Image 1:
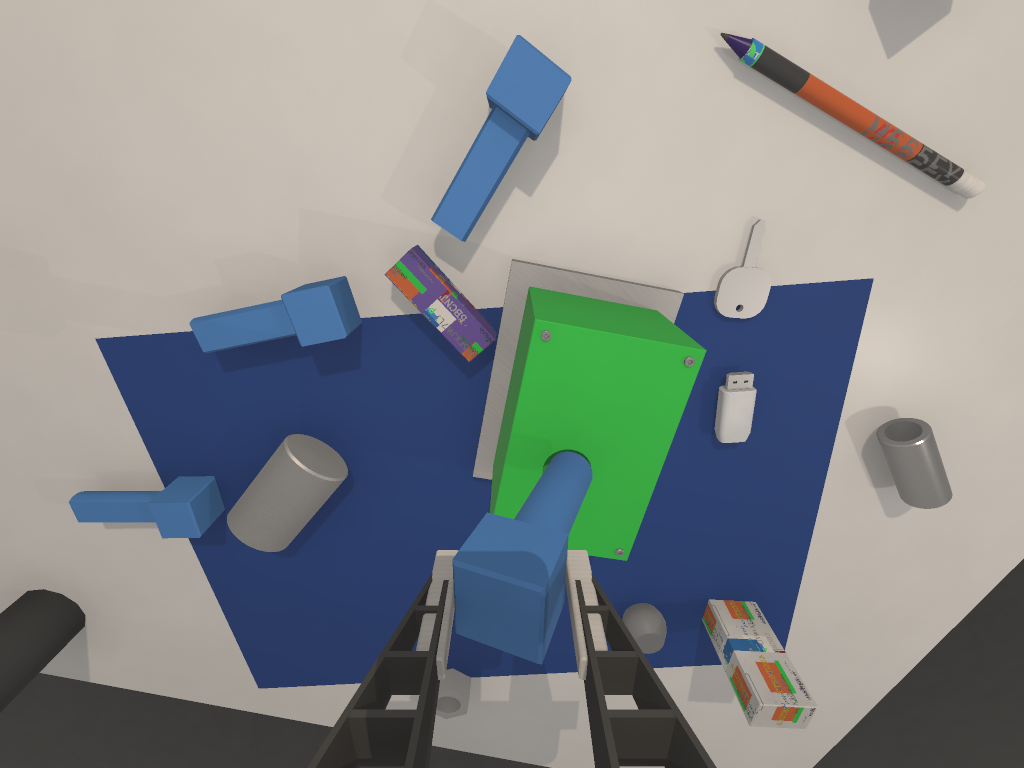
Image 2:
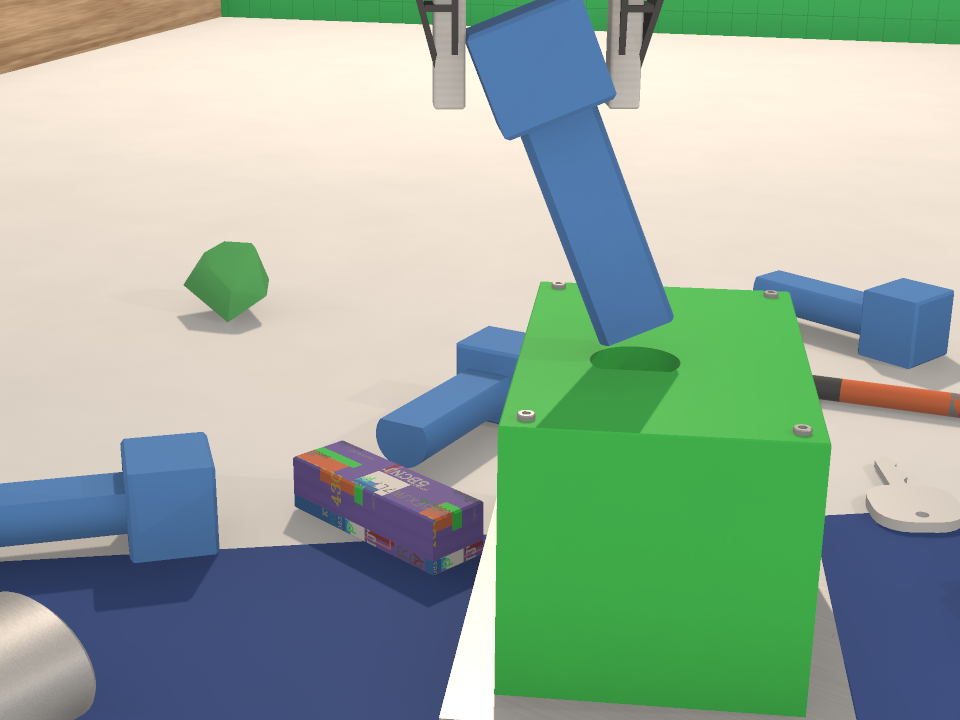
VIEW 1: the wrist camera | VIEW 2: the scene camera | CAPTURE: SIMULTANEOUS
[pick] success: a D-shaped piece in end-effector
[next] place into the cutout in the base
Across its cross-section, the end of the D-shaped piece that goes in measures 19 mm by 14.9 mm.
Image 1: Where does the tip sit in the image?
[570, 471]
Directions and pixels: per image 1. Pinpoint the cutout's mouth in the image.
[566, 470]
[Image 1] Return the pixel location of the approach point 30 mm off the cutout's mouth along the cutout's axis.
[575, 515]
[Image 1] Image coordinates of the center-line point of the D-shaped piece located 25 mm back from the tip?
[553, 503]
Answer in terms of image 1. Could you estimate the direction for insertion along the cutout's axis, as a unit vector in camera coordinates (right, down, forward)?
[0.00, -0.39, 0.92]
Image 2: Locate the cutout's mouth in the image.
[635, 360]
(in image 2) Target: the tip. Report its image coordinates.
[636, 328]
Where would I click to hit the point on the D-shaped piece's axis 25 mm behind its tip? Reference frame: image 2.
[600, 233]
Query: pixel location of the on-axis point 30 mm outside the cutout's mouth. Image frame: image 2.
[640, 238]
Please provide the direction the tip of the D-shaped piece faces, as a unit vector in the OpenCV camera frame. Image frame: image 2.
[0.36, 0.89, 0.27]
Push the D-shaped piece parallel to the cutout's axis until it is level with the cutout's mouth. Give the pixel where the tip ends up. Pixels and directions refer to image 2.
[634, 355]
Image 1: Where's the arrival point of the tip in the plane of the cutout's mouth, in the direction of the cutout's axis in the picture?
[568, 462]
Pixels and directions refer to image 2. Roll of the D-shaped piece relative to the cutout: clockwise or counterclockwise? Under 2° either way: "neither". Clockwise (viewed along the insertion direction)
counterclockwise
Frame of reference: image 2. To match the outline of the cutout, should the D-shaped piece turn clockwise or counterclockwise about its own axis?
clockwise
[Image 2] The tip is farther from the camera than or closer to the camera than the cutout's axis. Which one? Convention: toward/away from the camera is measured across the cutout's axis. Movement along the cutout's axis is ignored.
farther
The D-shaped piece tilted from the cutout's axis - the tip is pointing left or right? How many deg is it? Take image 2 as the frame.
22° right
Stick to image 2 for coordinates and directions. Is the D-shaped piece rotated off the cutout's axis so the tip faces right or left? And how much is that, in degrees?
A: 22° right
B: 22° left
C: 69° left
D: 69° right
A
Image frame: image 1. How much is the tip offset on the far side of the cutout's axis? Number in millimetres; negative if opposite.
-3.7
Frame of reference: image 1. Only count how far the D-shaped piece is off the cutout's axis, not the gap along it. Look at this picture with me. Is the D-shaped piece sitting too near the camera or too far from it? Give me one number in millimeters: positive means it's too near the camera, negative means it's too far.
+3.7 mm
